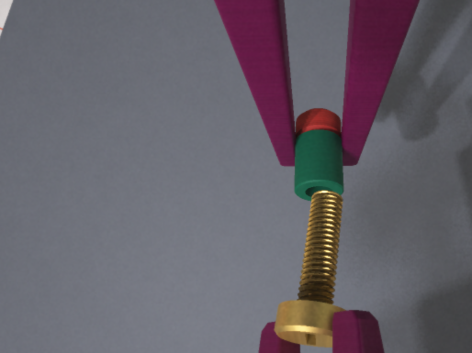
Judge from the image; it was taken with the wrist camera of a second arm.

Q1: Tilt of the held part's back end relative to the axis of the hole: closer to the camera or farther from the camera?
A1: Closer
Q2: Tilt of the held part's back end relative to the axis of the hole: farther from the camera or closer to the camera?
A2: Closer
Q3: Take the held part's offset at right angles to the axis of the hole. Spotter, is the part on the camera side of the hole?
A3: Yes
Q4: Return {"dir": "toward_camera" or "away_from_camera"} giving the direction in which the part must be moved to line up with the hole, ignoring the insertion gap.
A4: {"dir": "away_from_camera"}
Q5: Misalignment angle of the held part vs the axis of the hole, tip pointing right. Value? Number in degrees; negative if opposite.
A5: 7
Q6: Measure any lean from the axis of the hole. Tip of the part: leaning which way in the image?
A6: Right
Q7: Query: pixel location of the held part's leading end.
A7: (327, 197)
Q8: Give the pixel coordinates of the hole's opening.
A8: (319, 192)
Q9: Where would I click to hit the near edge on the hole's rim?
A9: (318, 186)
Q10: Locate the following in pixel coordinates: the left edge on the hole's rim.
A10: (305, 192)
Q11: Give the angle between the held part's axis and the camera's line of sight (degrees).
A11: 60
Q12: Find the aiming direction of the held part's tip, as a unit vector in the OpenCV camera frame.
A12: [0.12, -0.81, 0.57]
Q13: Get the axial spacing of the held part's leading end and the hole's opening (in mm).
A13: 13.6
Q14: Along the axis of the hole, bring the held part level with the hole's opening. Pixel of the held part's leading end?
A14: (326, 137)
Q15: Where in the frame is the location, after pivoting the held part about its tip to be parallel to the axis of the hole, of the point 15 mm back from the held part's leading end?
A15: (329, 279)
